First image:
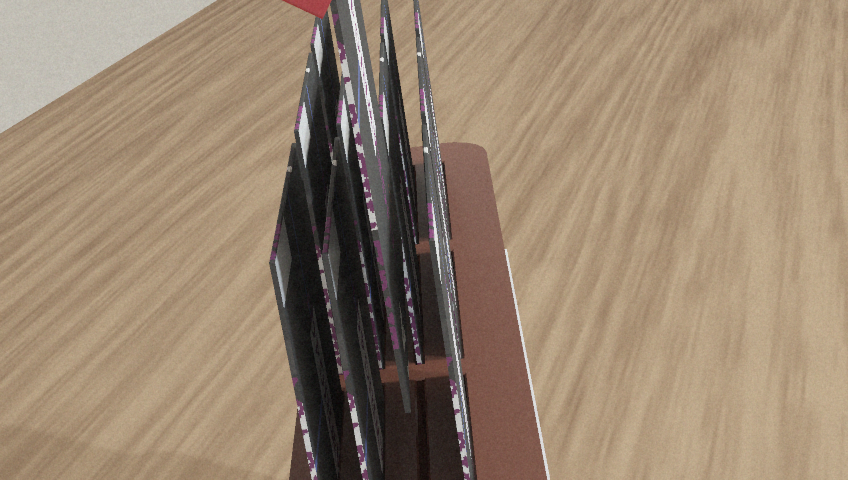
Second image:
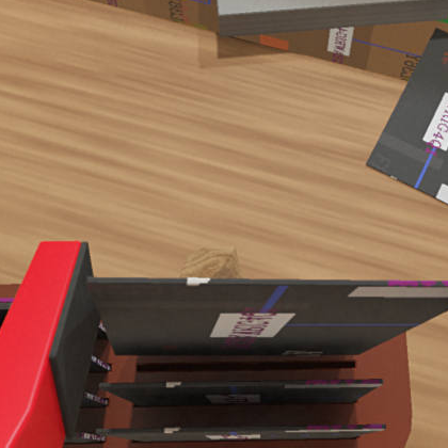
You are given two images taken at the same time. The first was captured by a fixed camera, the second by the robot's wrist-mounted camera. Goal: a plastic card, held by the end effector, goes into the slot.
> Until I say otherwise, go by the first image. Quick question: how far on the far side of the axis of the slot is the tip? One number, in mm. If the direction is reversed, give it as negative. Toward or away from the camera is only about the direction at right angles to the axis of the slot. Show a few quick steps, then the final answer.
Tip at (403, 320), slot at (422, 451)
Gap along the axis ≈ 25.5 mm
Pushed straight in, it lands at (424, 447)
Its miss has a component of 3.7 px away from the camera
Scale that way ≈ 2.9 px/mm
Offset = 3.7 / 2.9 = 1.3 mm
Final answer: 1.3
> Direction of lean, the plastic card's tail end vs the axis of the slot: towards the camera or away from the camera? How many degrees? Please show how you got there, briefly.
Tip at (403, 320)
50 mm back along its center line: (355, 52)
If it were straight, that would be at (358, 40)
The difference has a component of 9.2 px towards the camera
At about 1.65 px/mm, that's 9.2 / 1.65 = 5.6 mm
Its tail end leans asin(5.6 / 50) = 6° that way, so its tip points away from the camera
Final answer: towards, 6 degrees
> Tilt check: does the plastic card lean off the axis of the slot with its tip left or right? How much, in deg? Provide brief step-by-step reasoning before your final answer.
Tip at (403, 320)
50 mm back along its center line: (355, 52)
If it were straight, that would be at (358, 40)
The difference has a component of 4.3 px left
At about 6.37 px/mm, that's 4.3 / 6.37 = 0.7 mm
Its tail end leans asin(0.7 / 50) = 1° that way, so its tip points right
Final answer: right, 1 degree
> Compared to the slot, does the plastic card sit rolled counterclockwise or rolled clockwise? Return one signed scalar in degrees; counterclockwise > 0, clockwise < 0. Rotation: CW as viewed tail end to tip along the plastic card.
0
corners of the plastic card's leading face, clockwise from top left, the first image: (397, 248), (402, 247), (410, 408), (405, 408)
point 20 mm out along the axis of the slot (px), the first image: (406, 352)
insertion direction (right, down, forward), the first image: [0.14, 0.91, 0.38]
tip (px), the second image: (238, 353)
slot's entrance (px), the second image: (246, 366)
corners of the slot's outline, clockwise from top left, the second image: (139, 364), (352, 361), (352, 368), (139, 371)
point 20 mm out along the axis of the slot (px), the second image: (244, 357)
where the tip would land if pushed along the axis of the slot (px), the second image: (241, 365)
